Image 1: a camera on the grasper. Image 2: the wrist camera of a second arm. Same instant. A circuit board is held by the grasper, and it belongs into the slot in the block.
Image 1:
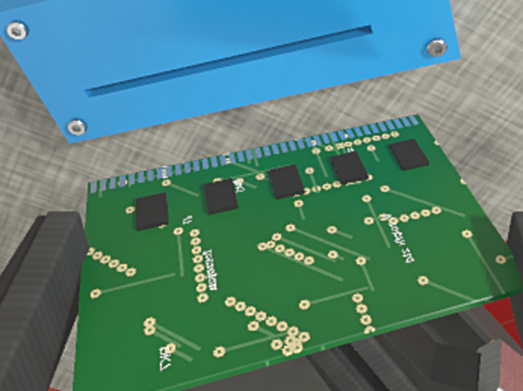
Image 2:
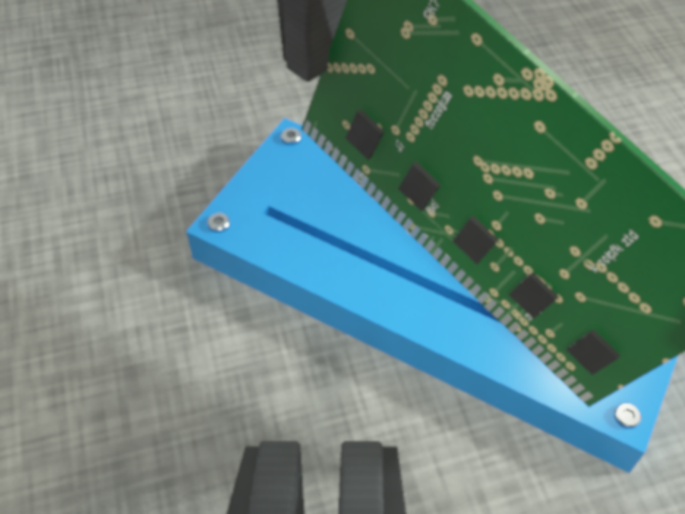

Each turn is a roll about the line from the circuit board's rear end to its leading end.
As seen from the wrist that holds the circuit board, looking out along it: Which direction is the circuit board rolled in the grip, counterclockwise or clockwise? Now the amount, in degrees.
Counterclockwise, 2°
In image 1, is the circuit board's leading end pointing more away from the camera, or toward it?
Away
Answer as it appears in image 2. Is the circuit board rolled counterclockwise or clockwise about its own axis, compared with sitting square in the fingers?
Counterclockwise
